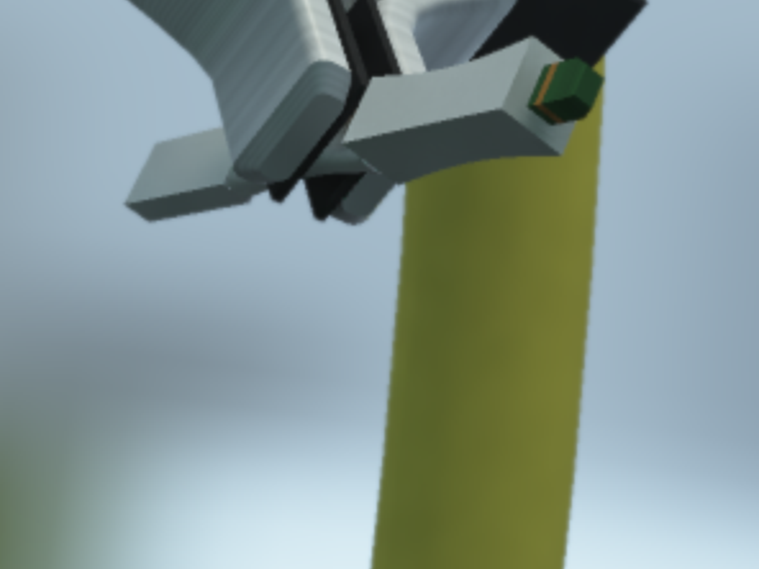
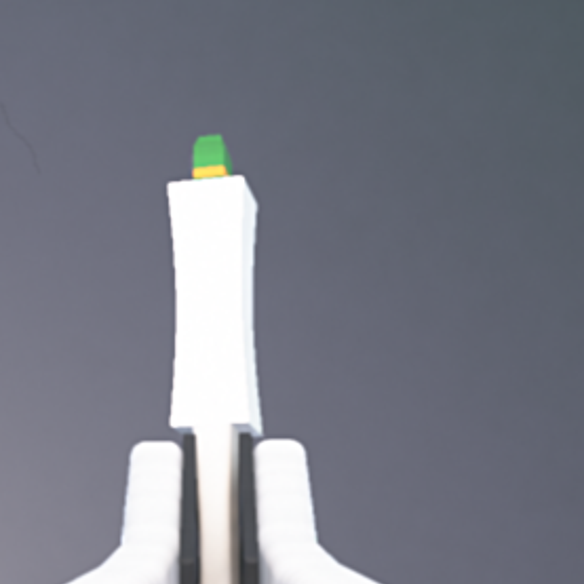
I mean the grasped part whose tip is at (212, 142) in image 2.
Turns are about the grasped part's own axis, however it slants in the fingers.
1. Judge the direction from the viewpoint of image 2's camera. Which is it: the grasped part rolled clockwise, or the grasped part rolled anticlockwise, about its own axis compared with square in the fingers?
anticlockwise
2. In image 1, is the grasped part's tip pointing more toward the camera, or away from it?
toward
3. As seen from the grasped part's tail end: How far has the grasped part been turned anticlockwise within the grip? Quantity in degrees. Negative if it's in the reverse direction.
12
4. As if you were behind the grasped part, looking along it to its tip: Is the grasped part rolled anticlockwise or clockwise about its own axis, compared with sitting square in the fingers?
anticlockwise
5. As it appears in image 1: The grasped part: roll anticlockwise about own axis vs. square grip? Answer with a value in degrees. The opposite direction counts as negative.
-12
